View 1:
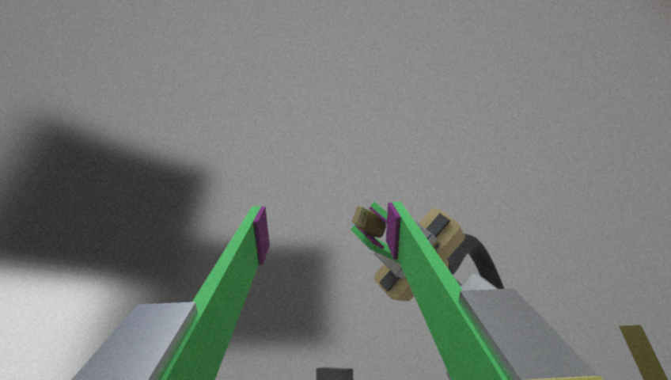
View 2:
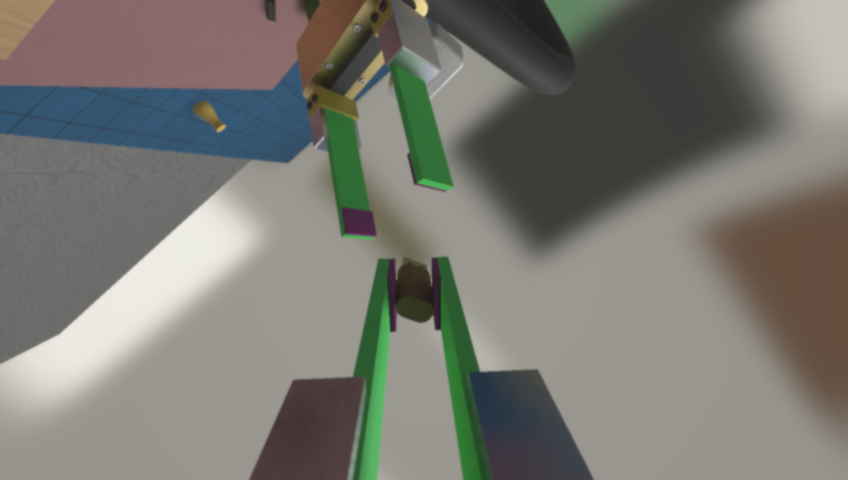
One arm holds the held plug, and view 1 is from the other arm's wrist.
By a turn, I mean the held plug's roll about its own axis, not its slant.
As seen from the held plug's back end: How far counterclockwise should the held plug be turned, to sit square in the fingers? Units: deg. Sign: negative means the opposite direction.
24.6
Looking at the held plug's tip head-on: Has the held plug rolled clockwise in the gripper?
No
